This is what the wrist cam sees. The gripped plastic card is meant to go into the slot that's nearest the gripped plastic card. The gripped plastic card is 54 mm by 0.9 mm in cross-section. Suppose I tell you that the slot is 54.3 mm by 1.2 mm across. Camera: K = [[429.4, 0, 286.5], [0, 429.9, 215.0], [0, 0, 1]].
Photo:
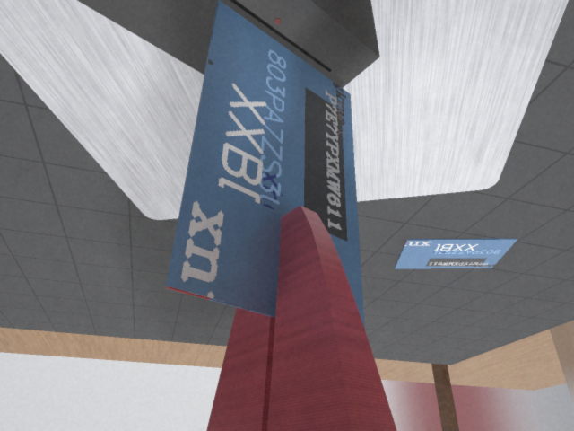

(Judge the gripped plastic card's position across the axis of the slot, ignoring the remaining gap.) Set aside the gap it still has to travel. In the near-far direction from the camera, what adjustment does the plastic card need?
Move it nearer the camera.

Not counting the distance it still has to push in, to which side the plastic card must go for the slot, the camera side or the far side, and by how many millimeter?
To the camera side, 1.6 mm.

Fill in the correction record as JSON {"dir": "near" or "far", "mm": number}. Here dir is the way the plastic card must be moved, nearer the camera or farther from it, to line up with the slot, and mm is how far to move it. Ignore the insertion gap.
{"dir": "near", "mm": 1.6}

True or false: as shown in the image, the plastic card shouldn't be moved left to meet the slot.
False

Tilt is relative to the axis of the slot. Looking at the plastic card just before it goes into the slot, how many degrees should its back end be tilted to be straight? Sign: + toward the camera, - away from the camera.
+2°
